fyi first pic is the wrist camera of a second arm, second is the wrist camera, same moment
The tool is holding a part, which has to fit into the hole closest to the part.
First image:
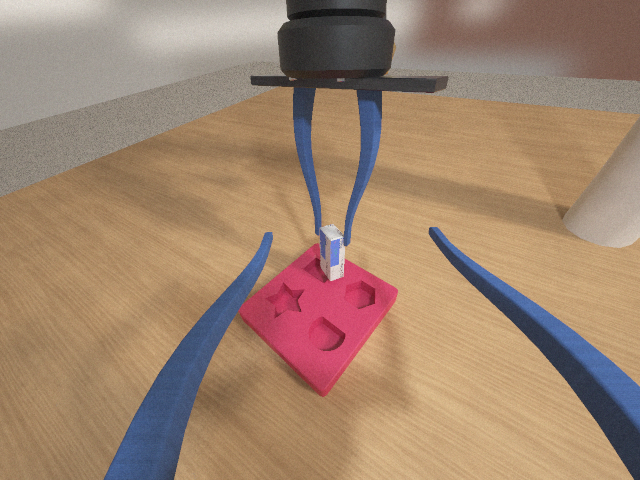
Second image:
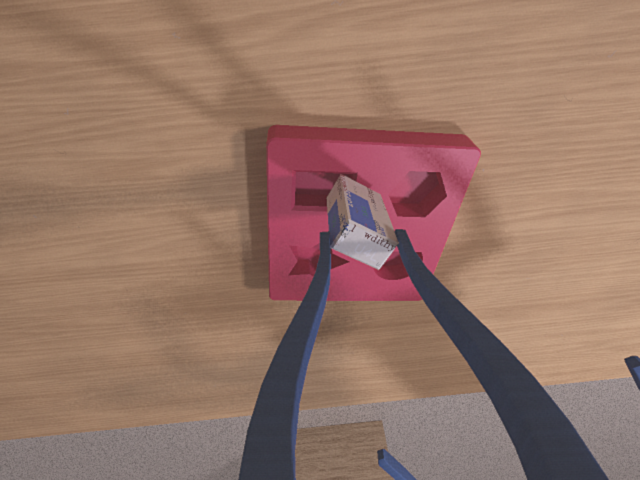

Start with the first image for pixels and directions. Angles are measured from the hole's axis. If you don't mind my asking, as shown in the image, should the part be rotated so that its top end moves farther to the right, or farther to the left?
Its top end should move 3° farther to the left.
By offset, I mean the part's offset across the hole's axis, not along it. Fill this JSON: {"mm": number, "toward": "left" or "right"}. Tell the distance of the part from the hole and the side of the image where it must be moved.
{"mm": 12, "toward": "left"}
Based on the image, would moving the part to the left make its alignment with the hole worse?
No
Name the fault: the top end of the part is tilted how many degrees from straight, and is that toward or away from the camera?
9 degrees away from the camera
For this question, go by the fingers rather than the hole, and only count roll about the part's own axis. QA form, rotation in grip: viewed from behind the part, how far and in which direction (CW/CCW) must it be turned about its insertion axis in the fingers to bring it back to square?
30° CCW
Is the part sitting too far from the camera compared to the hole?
No
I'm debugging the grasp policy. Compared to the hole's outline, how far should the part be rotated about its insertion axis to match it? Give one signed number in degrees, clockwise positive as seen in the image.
-24°
